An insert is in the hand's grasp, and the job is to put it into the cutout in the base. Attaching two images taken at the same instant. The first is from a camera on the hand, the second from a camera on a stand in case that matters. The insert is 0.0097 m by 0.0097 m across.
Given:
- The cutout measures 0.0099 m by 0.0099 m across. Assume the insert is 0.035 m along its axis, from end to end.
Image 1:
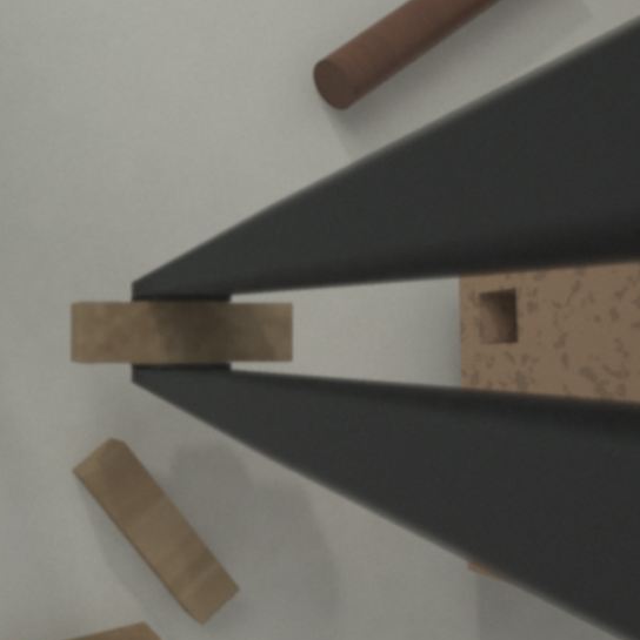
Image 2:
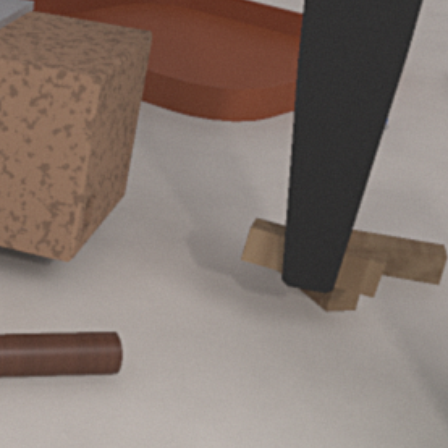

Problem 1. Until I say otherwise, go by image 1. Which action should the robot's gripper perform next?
Tilt the insert's tail end 3° to the near side, pivoting on its tip. Turn it 3° counterclockwise, as seen from its tail end. Shift the insert 2.8 mm toward the top of the picture and 1.7 mm to the far side. Then guide it straight in.
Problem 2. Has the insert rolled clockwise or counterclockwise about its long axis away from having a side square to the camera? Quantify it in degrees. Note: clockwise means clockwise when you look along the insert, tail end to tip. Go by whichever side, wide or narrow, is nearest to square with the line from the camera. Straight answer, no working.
0°
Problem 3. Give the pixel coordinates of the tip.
[281, 332]
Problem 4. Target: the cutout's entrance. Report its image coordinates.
[497, 317]
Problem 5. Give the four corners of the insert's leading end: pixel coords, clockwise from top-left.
[271, 304], [293, 302], [293, 361], [271, 359]
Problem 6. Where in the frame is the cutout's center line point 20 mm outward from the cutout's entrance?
[402, 316]
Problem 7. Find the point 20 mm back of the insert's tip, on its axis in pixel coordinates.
[167, 332]
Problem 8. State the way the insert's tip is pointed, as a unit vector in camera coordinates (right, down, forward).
[0.98, 0.00, 0.20]
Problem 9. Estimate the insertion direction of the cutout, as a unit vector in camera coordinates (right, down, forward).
[0.97, 0.00, 0.26]
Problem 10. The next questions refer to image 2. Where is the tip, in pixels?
[248, 238]
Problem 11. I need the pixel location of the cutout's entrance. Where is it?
[88, 211]
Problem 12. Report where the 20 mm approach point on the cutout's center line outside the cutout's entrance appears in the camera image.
[157, 227]
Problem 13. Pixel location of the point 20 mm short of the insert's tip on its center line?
[322, 259]
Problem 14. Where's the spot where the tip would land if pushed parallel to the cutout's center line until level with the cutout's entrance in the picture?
[92, 203]
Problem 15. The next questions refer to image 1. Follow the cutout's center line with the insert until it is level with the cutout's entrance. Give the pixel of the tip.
[503, 332]
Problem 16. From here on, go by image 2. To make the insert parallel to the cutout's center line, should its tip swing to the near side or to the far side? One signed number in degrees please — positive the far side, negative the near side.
+1
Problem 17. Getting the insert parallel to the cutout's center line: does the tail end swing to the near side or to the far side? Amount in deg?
Near side, 1°
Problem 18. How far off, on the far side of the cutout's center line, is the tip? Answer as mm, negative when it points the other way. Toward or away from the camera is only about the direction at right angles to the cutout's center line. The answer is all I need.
+2.1
